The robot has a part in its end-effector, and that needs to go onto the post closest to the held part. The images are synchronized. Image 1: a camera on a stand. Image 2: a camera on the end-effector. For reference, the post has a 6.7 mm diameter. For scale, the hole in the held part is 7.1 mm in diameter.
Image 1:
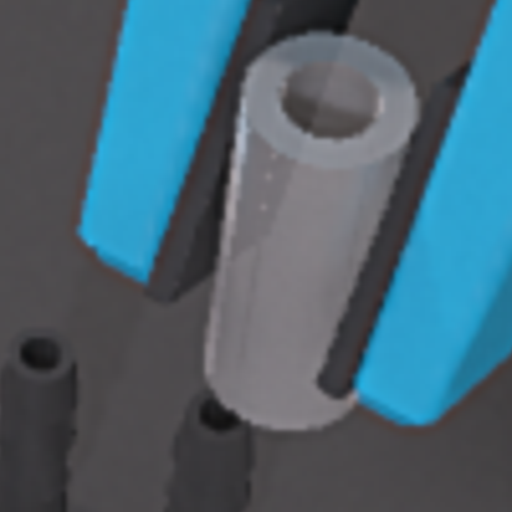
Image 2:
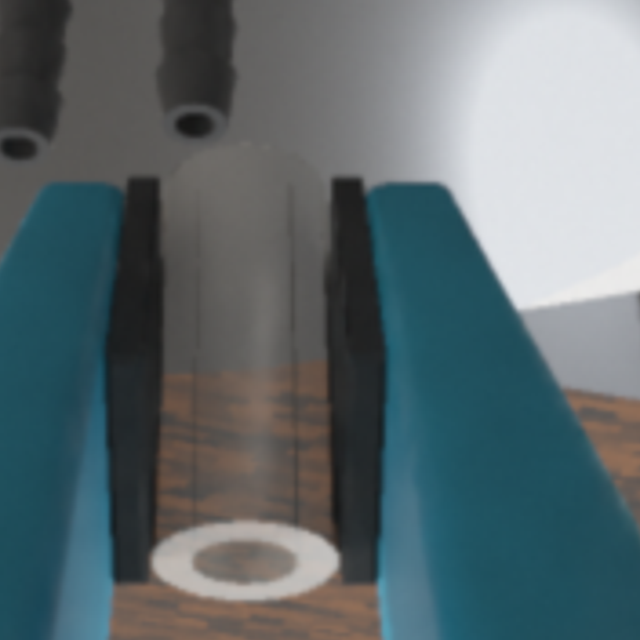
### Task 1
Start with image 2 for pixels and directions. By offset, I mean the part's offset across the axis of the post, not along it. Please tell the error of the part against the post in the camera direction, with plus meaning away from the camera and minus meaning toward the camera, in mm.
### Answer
-1.6 mm

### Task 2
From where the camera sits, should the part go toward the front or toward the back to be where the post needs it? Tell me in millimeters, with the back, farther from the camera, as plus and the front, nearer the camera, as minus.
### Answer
+1.6 mm

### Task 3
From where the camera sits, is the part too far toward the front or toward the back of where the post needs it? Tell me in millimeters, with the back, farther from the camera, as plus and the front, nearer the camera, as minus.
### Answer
-1.6 mm

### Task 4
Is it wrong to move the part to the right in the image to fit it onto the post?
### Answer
Yes

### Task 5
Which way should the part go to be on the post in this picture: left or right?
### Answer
left

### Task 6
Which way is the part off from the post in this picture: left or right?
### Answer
right
